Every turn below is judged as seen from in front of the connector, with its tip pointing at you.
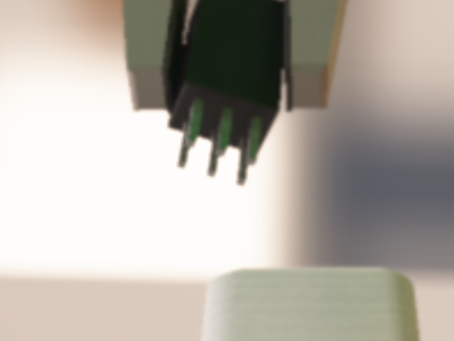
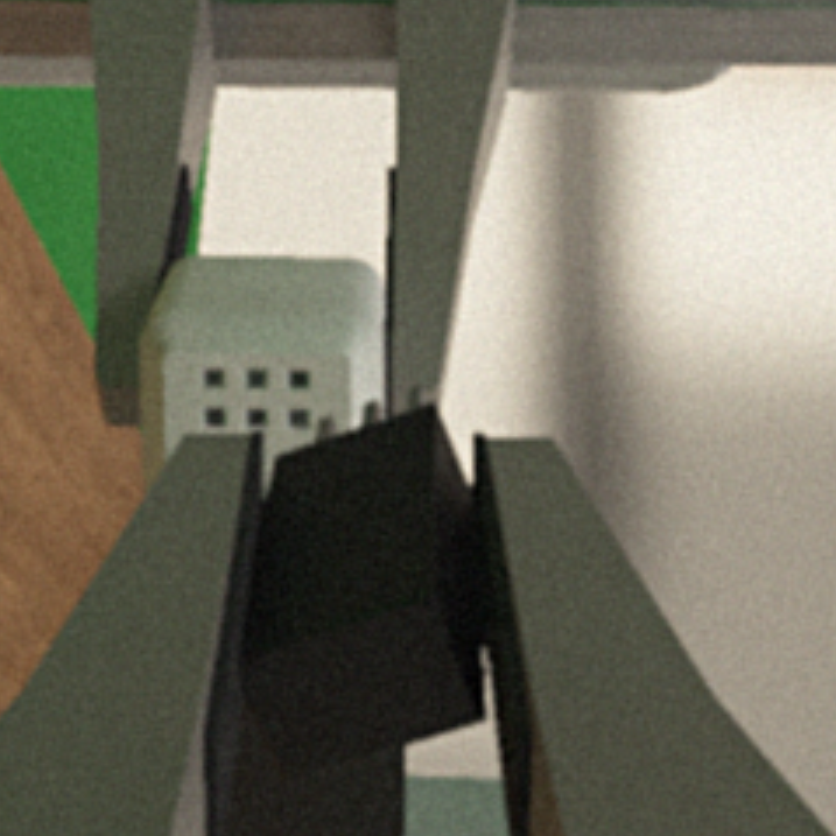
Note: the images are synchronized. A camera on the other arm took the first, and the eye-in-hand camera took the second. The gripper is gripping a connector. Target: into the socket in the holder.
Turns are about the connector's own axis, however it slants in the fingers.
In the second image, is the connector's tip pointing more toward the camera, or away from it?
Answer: Away

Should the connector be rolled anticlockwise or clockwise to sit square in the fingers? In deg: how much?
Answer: 22° anticlockwise
